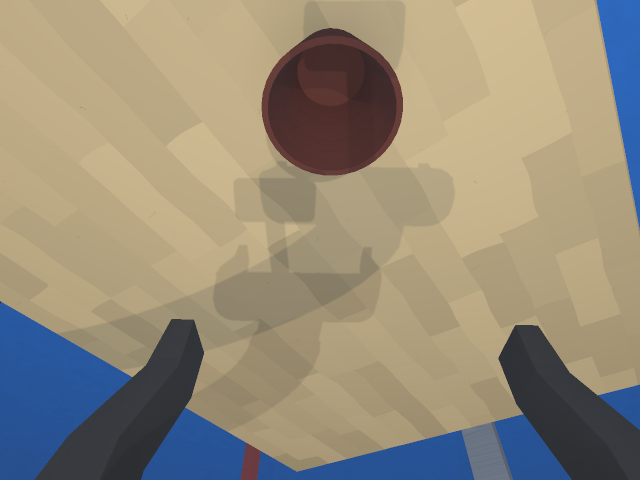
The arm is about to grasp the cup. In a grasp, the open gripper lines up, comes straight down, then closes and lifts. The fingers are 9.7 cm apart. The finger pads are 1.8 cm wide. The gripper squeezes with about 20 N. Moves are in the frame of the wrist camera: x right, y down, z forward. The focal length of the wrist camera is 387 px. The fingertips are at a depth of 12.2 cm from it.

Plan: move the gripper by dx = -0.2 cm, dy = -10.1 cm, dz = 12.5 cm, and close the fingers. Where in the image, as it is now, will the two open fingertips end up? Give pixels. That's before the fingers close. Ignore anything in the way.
[256, 129] and [408, 131]

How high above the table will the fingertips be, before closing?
5.5 cm

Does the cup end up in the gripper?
Yes
